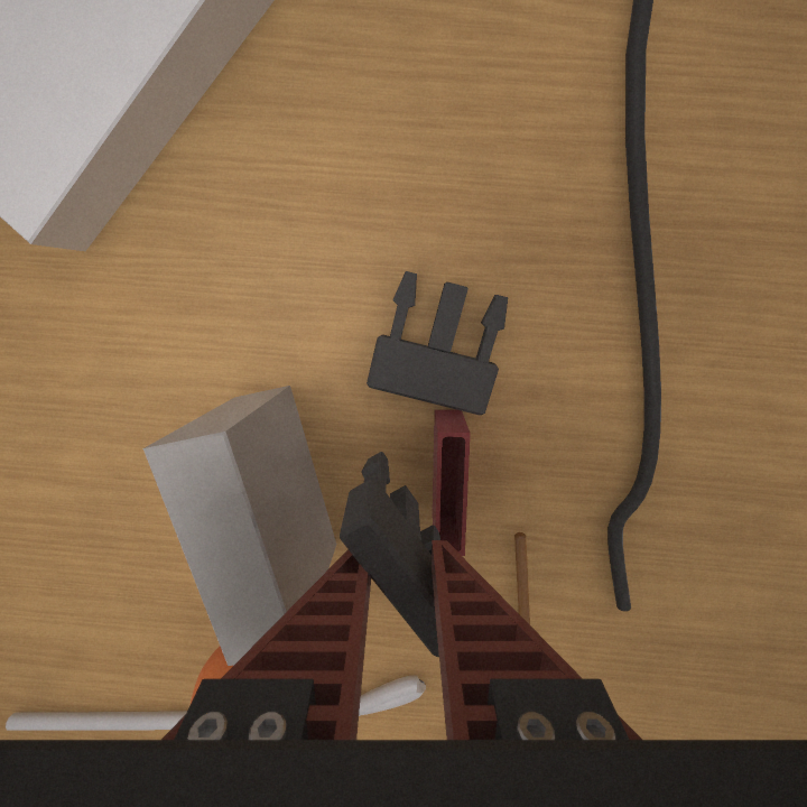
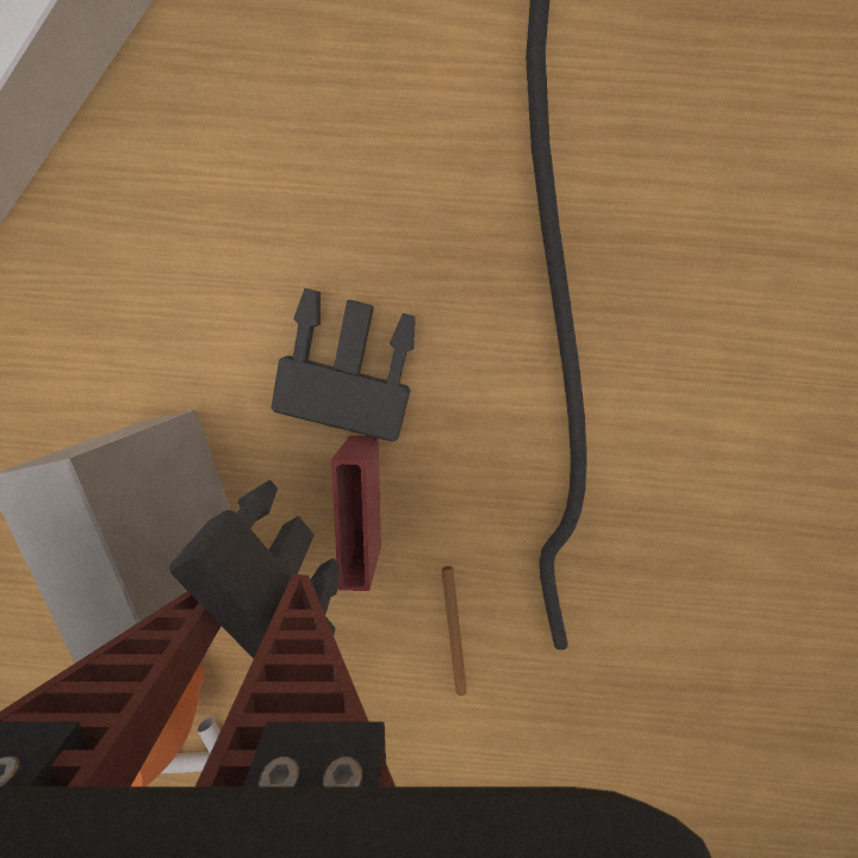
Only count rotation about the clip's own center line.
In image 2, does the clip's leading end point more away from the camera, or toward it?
away

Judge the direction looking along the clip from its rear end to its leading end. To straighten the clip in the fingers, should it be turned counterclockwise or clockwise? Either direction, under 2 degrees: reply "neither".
clockwise

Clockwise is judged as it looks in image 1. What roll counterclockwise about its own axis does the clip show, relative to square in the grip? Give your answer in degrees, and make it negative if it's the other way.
32

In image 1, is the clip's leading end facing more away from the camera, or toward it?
away

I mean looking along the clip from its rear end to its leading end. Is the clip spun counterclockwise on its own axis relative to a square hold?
yes
